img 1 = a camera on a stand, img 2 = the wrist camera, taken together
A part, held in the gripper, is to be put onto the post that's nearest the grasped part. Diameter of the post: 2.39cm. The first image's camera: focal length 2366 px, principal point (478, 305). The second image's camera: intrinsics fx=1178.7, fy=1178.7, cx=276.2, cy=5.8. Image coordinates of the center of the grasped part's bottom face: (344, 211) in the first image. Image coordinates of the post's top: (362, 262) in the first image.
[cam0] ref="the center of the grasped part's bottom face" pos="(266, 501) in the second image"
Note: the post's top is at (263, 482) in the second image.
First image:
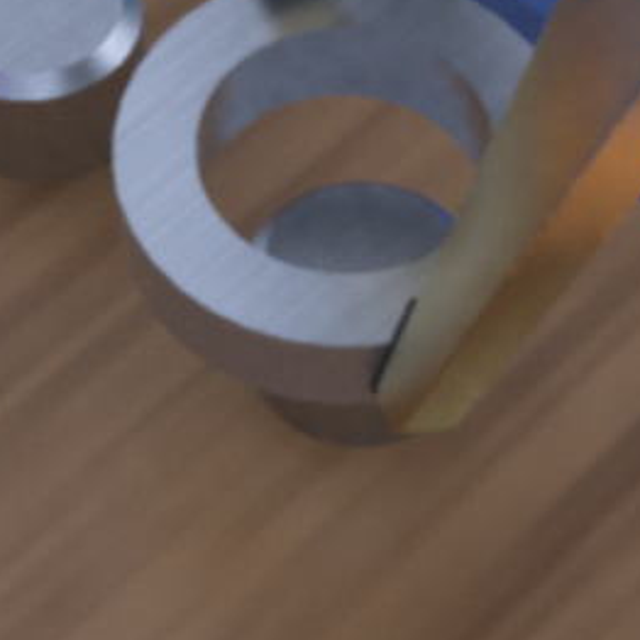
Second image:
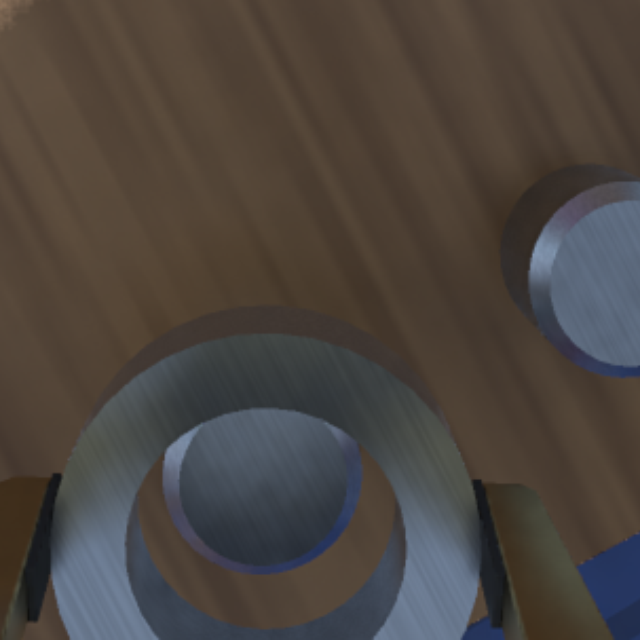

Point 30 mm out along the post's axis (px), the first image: (363, 73)
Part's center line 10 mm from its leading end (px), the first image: (345, 153)
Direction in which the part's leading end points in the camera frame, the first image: [-0.06, 0.52, 0.85]
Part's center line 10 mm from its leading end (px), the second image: (265, 543)
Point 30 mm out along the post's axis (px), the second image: (276, 616)
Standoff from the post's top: 9.6 mm
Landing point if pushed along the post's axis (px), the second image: (263, 466)
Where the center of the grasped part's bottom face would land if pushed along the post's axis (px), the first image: (344, 268)

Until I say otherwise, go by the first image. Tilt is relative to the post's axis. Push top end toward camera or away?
away

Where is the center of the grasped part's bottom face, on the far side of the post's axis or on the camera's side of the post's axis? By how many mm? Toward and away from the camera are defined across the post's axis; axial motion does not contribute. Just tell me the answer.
0.7 mm to the camera's side

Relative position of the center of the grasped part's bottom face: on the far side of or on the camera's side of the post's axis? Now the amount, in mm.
0.7 mm to the camera's side

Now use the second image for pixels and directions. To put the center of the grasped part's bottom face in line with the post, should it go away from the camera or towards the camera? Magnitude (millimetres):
1.9 mm away

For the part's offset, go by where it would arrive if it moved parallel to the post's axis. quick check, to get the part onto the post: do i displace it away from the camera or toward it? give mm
away from the camera, 1.9 mm
